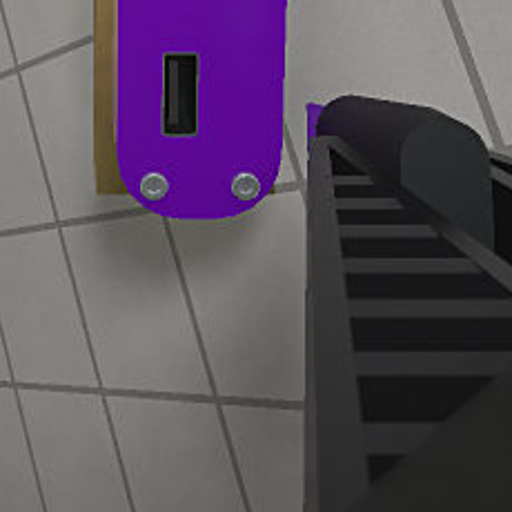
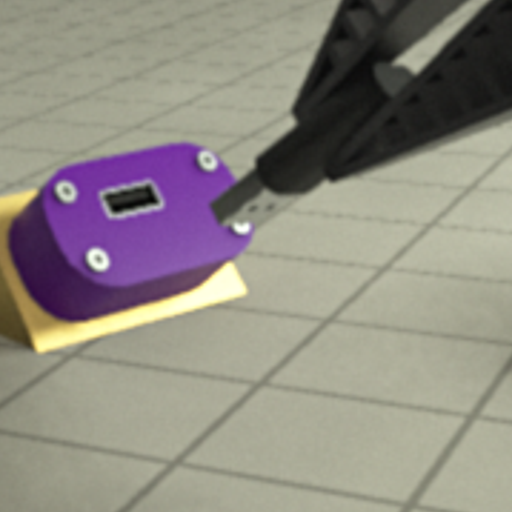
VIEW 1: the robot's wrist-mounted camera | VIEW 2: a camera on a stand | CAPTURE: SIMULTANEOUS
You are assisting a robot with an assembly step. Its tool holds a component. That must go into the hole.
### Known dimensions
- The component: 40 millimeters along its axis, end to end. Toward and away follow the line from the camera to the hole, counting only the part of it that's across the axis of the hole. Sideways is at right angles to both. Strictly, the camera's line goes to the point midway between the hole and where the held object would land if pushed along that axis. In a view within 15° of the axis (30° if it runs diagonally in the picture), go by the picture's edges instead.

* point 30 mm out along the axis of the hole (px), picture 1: (210, 171)
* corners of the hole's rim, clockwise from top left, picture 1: (164, 54), (196, 54), (195, 134), (163, 134)
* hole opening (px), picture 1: (180, 94)
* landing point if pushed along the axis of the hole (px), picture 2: (167, 274)
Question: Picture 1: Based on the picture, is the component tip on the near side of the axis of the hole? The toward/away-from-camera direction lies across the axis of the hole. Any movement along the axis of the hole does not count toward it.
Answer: no
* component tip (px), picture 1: (325, 150)
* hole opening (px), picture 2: (131, 199)
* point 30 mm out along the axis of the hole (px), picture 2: (214, 116)
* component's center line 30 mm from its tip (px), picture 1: (406, 184)
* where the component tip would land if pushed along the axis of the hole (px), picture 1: (283, 95)
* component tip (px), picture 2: (233, 214)
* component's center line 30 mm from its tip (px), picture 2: (357, 116)
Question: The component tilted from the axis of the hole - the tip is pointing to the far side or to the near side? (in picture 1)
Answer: far side
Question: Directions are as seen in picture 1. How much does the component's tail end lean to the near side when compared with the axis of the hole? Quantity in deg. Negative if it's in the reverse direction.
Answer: 13
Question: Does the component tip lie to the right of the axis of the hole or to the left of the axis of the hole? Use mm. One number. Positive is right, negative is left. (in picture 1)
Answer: 13.1
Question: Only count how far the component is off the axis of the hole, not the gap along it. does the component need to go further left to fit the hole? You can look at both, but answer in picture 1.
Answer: yes
